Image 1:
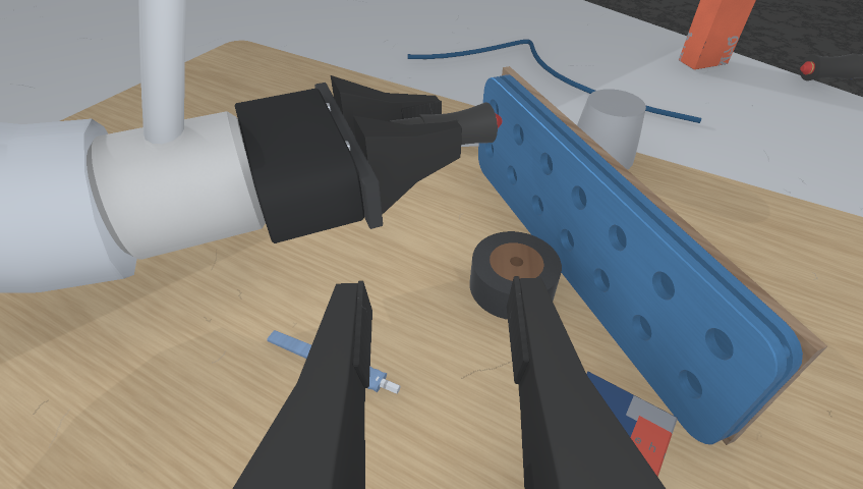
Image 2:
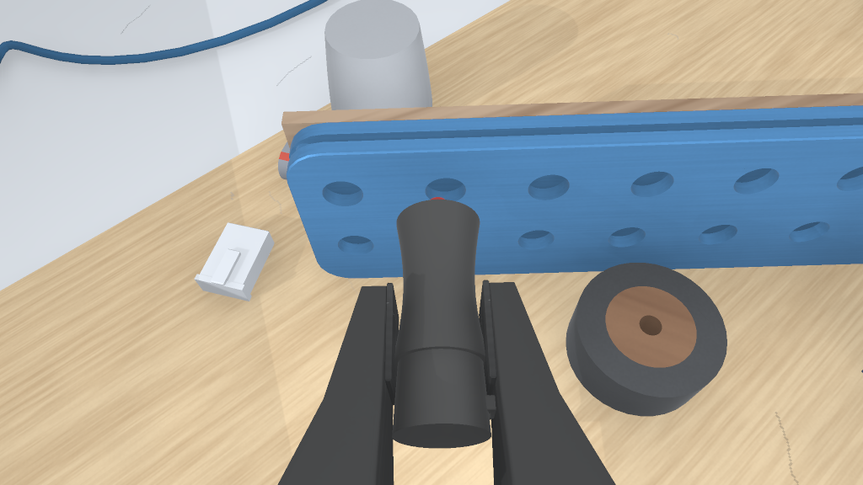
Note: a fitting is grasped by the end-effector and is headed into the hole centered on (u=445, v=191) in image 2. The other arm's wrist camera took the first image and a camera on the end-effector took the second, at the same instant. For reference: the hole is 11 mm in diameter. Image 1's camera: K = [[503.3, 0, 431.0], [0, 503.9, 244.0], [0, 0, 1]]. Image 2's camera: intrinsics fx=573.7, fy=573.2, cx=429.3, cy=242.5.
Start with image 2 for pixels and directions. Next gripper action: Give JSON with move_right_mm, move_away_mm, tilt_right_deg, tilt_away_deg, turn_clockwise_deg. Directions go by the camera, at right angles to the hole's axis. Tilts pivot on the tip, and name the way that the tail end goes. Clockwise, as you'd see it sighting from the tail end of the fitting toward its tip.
{"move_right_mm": 2.1, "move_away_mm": 9.3, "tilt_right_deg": 1, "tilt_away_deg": 0, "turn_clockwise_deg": 0}
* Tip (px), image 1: [500, 120]
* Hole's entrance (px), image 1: [518, 134]
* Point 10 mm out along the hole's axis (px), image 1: [501, 138]
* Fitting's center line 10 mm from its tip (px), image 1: [482, 123]
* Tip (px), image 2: [437, 202]
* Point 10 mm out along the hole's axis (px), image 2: [446, 221]
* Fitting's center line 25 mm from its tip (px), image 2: [439, 293]
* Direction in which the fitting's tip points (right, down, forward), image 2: [-0.01, -0.84, 0.54]
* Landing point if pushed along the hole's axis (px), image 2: [436, 169]
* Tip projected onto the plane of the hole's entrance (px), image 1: [518, 116]
